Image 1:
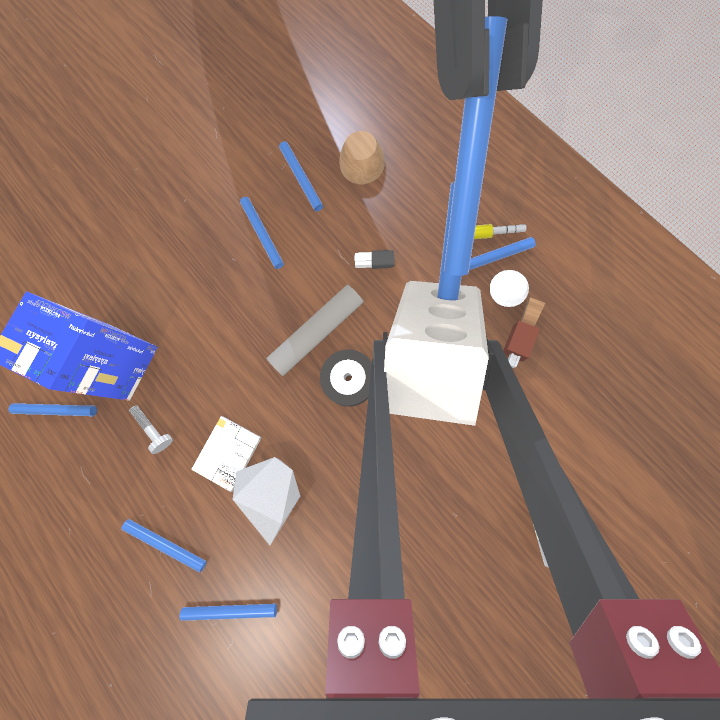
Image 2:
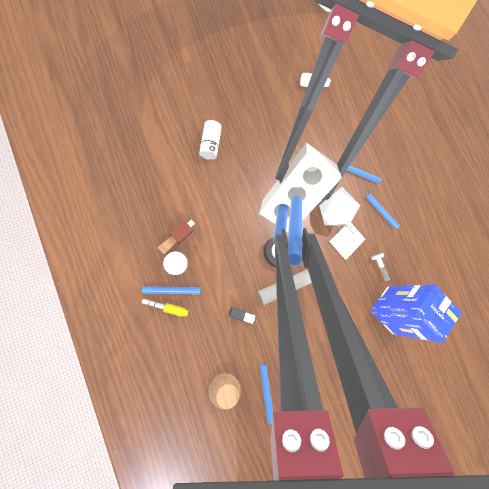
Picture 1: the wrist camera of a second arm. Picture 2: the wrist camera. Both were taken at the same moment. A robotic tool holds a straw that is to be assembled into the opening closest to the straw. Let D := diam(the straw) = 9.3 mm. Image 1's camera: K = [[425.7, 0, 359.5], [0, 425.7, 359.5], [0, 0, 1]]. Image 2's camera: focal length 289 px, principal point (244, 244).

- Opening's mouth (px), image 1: (447, 311)
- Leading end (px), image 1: (456, 271)
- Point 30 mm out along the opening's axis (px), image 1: (457, 235)
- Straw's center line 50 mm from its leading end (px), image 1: (477, 120)
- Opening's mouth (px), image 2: (296, 194)
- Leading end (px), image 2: (296, 201)
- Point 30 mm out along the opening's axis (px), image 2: (296, 211)
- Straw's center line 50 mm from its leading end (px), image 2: (295, 235)
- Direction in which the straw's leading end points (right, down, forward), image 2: [0.16, -0.57, 0.81]
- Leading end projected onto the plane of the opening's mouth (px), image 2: (297, 192)
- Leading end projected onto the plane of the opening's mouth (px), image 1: (450, 313)

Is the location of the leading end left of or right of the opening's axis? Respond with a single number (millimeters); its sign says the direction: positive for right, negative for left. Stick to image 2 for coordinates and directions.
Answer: 0.1

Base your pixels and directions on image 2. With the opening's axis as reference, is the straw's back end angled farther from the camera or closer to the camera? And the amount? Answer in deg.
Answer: 0°

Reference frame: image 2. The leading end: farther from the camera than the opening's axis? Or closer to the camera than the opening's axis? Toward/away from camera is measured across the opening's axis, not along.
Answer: Closer

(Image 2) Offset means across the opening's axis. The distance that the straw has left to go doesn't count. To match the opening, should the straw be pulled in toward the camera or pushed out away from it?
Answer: Pushed out
